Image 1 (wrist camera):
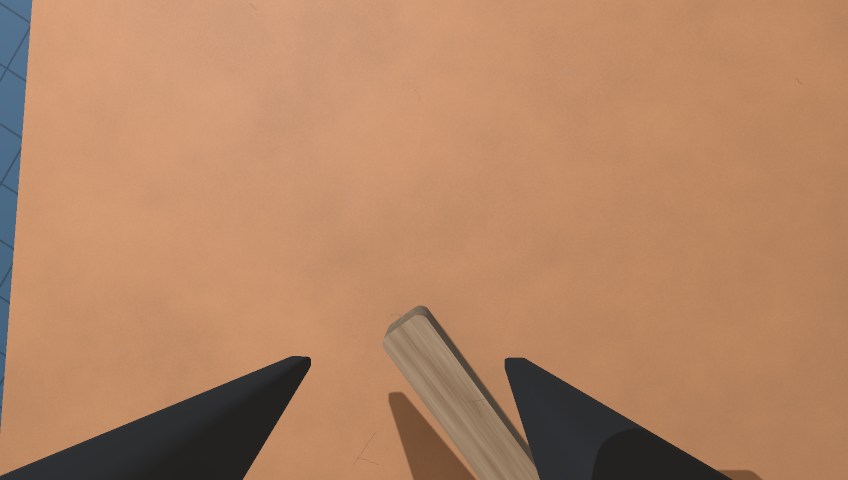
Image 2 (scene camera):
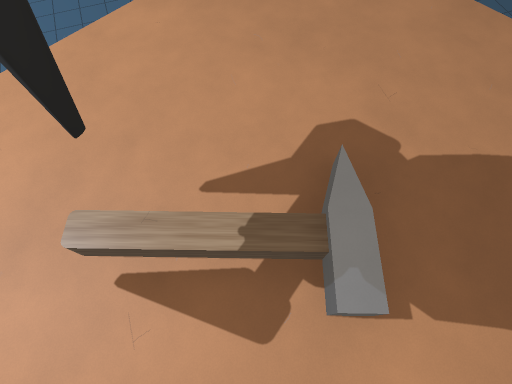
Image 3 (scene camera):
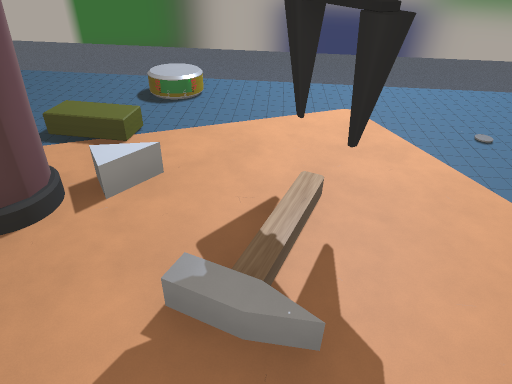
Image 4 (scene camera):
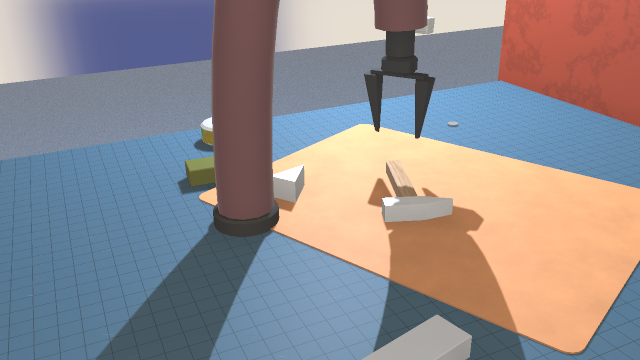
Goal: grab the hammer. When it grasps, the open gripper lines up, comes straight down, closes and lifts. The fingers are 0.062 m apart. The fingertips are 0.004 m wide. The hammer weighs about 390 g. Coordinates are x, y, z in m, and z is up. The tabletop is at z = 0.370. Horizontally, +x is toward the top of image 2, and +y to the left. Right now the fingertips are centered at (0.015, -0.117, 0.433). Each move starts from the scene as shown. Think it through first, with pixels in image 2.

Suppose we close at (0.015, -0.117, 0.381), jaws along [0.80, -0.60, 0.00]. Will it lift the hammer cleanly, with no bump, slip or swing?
Open fingertips: (35, 267) and (119, 186)
Their height above the table: 0.011 m
Way in: clear.
The fingers overlap it by 0.007 m from their tips.
They meet a corner or a slope.
That's too steep for friction to hold.
Answer: No

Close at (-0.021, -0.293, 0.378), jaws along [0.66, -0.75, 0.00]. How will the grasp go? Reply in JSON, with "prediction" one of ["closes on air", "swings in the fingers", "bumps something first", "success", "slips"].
Open fingertips: (351, 329) and (422, 251)
Their height above the table: 0.008 m
Way in: clear.
The fingers overlap it by 0.017 m from their tips.
They meet a corner or a slope.
That's too steep for friction to hold.
Answer: {"prediction": "slips"}
